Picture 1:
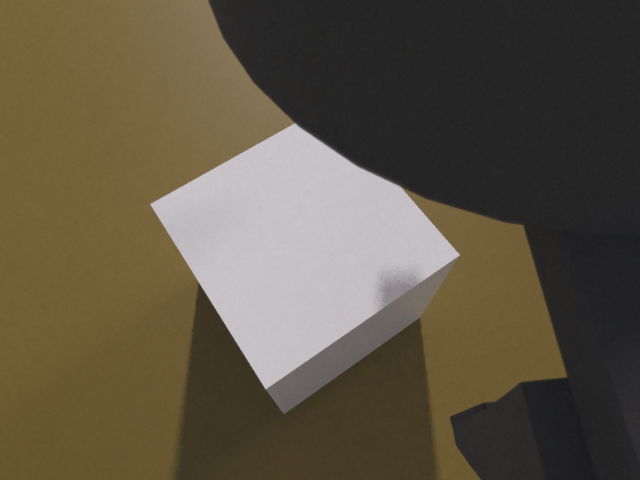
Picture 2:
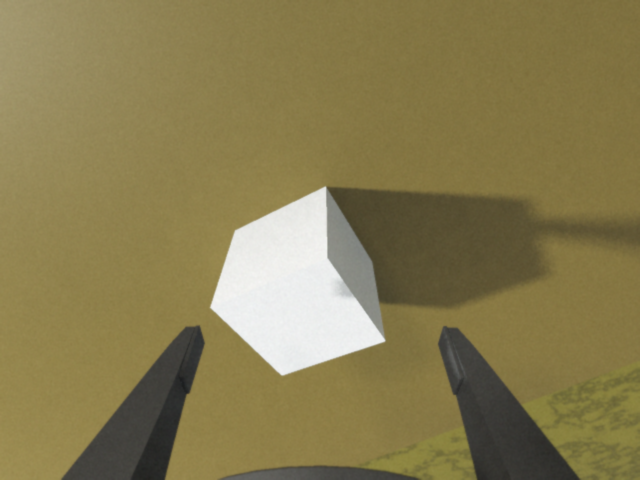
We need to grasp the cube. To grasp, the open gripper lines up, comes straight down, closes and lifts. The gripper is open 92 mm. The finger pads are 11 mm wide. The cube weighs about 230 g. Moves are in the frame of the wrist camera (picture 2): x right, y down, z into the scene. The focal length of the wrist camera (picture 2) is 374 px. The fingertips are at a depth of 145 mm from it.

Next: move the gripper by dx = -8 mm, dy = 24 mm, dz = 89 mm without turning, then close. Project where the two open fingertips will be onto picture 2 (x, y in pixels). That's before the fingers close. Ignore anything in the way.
[234, 336] and [381, 336]

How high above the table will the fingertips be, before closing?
37 mm

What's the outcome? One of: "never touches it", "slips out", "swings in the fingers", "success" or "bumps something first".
slips out

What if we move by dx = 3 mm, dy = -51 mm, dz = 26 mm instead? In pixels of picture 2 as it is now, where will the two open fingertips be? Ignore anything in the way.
[226, 209] and [428, 209]

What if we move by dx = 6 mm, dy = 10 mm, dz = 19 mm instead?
[228, 346] and [439, 346]

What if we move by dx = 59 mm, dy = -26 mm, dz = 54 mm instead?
[346, 259] and [519, 260]

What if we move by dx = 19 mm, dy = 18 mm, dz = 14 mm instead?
[256, 368] and [473, 369]

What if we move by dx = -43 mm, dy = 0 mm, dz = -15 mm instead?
[64, 344] and [329, 345]

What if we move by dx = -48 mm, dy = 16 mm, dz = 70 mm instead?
[157, 331] and [316, 332]

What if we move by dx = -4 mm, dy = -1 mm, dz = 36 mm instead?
[218, 313] and [408, 314]
